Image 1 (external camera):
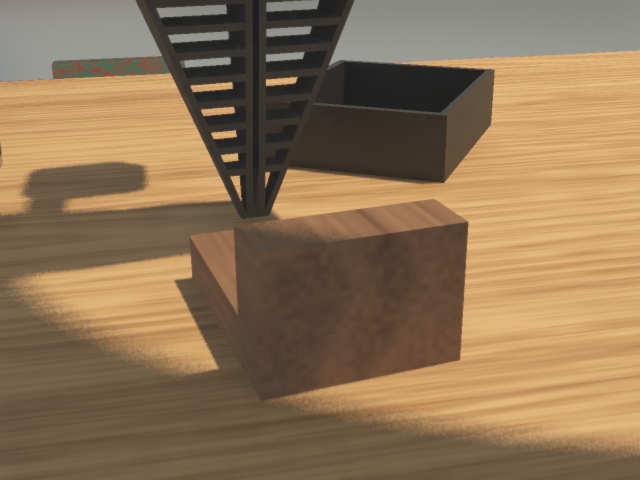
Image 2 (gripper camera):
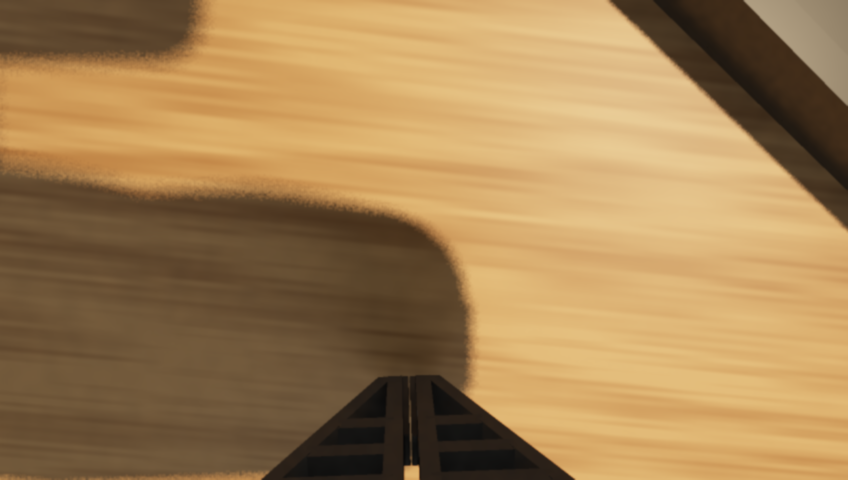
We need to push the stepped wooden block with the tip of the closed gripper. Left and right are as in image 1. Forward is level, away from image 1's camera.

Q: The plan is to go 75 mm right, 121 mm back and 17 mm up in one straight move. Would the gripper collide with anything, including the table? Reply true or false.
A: true
